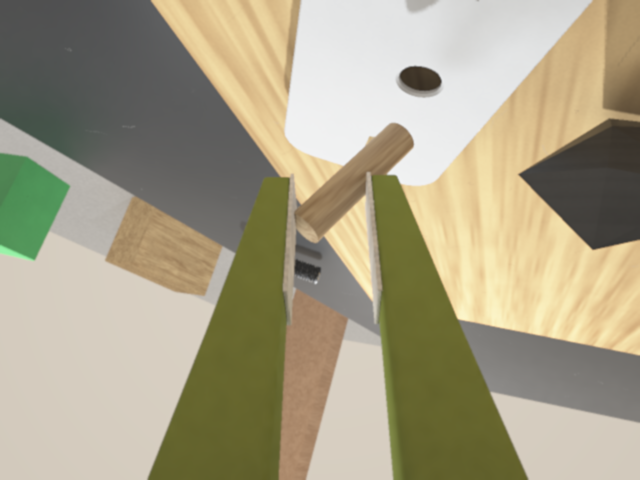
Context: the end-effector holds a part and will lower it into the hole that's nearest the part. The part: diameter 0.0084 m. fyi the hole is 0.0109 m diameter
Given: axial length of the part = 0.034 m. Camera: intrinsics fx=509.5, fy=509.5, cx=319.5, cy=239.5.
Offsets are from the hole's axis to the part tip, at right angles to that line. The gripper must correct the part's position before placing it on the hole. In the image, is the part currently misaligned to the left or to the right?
To the left
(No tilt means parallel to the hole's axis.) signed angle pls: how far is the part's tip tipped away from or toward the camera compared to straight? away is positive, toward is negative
+7.0°
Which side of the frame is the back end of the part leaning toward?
Left
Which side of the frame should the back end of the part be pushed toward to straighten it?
Right
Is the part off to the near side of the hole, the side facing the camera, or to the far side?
far
